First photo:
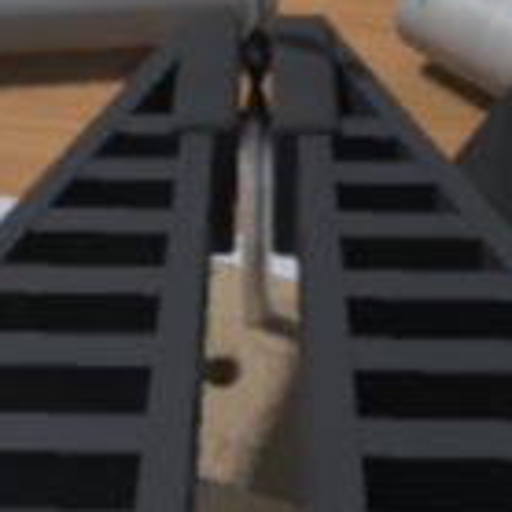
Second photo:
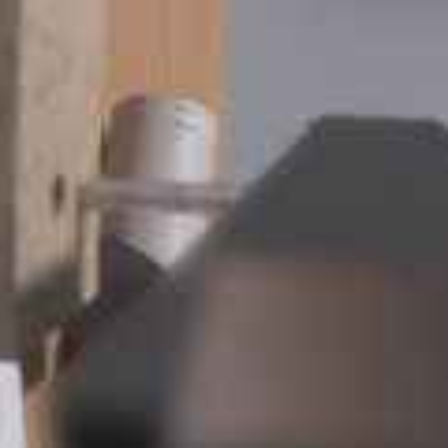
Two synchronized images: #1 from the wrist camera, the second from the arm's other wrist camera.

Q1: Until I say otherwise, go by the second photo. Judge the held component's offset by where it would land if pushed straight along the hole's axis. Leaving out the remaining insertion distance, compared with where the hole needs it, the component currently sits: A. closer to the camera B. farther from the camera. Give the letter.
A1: B
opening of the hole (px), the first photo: [221, 370]
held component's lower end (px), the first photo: [256, 315]
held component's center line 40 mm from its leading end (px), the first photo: [254, 13]
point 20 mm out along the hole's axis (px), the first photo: [222, 217]
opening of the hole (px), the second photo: [58, 196]
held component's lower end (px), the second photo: [83, 193]
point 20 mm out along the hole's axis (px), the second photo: [261, 208]
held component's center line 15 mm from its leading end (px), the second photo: [223, 200]
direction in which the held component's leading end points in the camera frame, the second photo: [-1.00, -0.03, 0.01]
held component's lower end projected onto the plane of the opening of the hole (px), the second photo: [81, 193]
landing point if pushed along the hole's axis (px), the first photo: [256, 316]
